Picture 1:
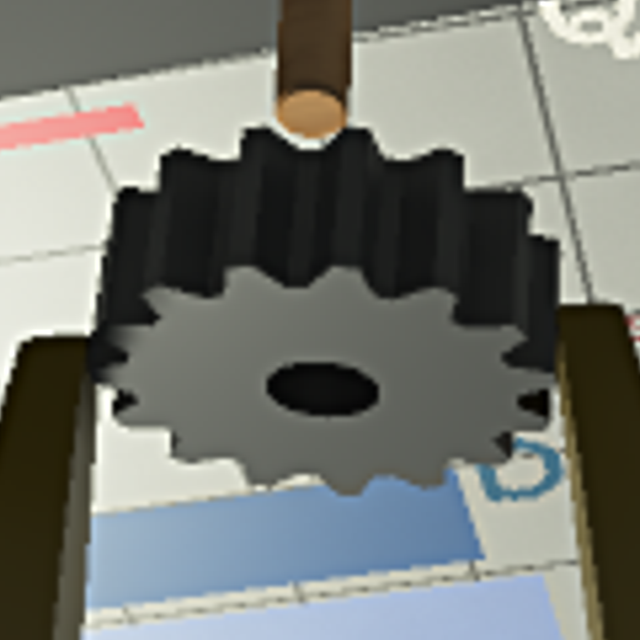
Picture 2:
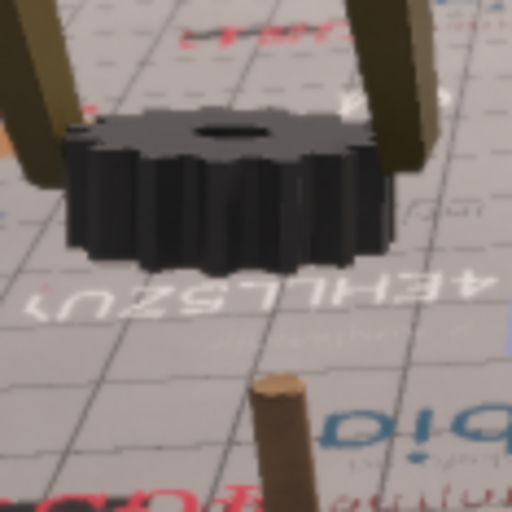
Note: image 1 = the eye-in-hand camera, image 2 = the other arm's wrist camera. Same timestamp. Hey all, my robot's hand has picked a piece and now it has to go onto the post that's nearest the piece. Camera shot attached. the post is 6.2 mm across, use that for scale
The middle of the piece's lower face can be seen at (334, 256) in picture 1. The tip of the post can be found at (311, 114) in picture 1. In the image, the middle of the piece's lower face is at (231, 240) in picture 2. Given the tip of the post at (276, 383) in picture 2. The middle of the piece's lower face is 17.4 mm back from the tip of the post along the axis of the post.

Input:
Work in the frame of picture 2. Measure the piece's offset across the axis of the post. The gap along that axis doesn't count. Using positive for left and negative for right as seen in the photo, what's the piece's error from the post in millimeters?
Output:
+2.9 mm
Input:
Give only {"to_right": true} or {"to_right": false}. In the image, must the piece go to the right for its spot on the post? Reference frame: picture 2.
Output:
{"to_right": true}
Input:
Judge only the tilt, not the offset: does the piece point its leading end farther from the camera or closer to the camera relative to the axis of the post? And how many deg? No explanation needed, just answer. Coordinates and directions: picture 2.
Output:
Closer, 8 deg
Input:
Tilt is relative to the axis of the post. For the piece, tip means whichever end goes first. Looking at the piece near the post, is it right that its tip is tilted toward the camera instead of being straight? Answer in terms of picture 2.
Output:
Yes
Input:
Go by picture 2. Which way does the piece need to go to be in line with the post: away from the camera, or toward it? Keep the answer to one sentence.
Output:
It needs to go away from the camera.
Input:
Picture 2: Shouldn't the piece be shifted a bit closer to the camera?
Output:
No
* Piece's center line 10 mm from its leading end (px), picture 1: (324, 372)
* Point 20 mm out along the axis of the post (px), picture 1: (304, 299)
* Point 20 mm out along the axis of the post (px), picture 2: (255, 210)
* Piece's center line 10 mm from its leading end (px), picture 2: (232, 146)
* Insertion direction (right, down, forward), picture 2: [0.05, 0.93, 0.36]
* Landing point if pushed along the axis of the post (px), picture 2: (250, 390)
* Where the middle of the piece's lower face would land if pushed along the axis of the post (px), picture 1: (339, 97)
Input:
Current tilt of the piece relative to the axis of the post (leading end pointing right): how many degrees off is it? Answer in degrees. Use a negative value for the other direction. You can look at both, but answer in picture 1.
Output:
3
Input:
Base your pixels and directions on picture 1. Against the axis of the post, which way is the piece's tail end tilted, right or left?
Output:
Left
